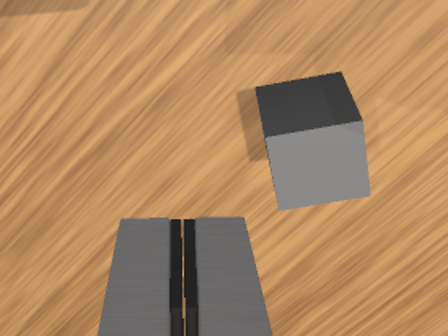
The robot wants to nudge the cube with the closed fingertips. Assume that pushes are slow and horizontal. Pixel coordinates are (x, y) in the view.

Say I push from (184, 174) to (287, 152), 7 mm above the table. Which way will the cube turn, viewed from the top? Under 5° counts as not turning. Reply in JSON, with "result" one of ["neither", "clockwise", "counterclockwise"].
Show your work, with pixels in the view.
In the view, it goes mostly right.
The center of mass is at (310, 139). Projected to the push's height, it's at (305, 123).
The push's line passes below the center of mass.
Pushing right, below the center of mass, turns it counterclockwise.
Answer: {"result": "counterclockwise"}
